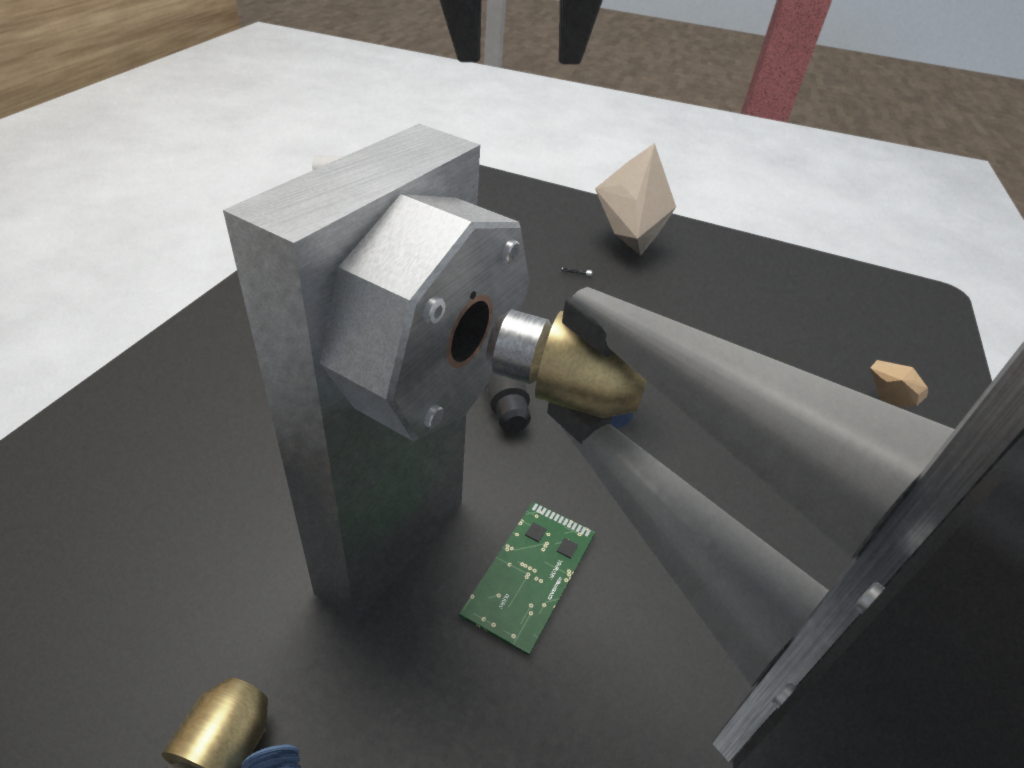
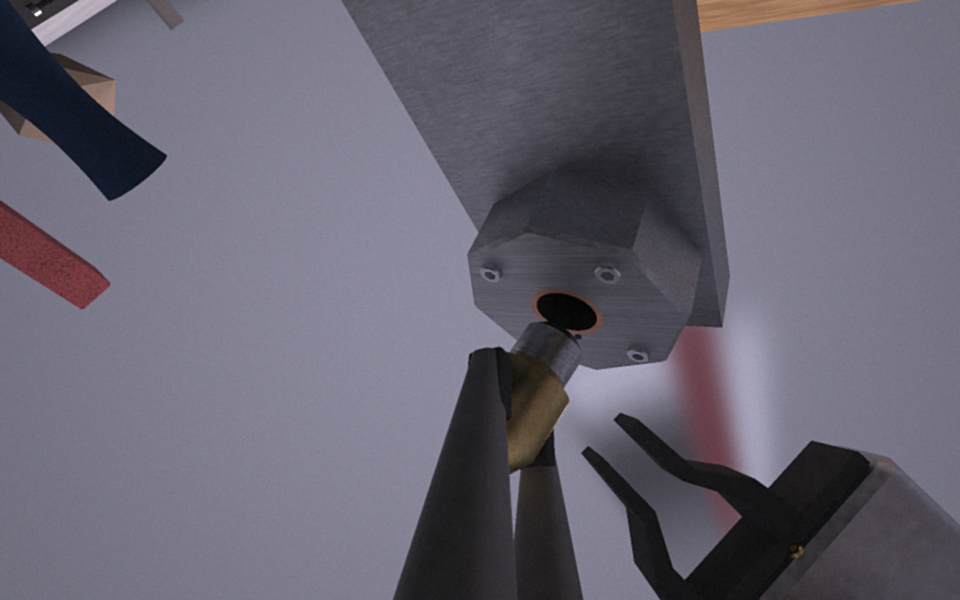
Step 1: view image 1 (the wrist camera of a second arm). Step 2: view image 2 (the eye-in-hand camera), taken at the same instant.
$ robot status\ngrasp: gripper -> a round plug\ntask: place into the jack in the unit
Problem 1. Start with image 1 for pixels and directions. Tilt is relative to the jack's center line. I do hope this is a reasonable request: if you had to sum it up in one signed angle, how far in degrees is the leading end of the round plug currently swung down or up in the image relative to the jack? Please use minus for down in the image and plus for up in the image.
-9°

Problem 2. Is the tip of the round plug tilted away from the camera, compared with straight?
No

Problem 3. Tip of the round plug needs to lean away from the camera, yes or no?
Yes

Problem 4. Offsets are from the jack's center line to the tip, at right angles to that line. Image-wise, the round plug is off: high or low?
High
